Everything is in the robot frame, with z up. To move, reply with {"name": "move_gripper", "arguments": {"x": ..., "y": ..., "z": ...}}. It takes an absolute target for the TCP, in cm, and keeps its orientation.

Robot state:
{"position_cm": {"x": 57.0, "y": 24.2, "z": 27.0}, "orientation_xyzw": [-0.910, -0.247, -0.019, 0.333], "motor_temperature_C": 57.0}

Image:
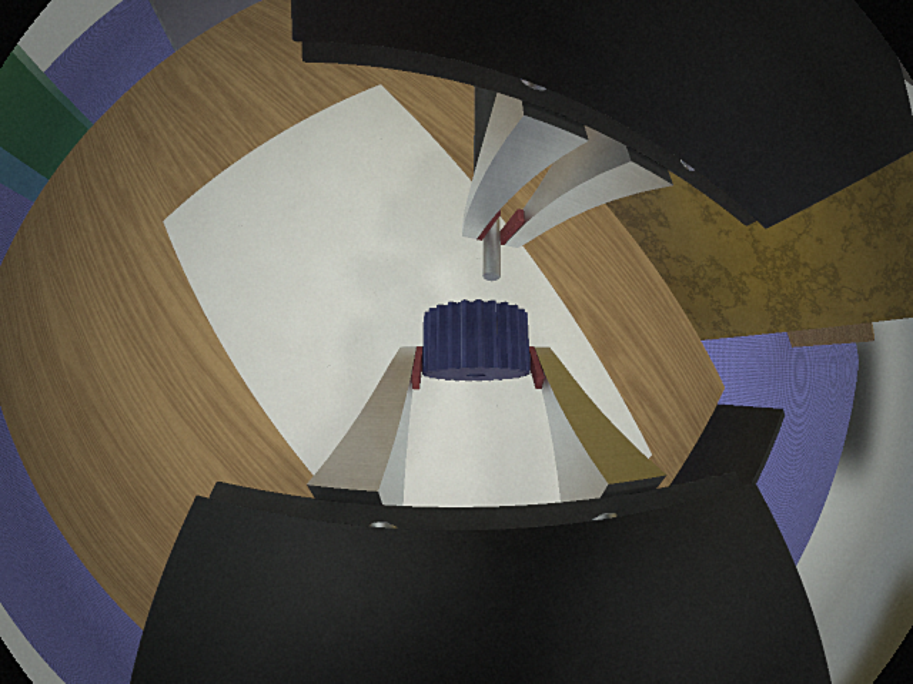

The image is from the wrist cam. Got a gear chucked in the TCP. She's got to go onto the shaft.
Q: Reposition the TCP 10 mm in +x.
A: {"name": "move_gripper", "arguments": {"x": 58.0, "y": 24.2, "z": 27.0}}
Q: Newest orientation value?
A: [-0.910, -0.247, -0.019, 0.333]
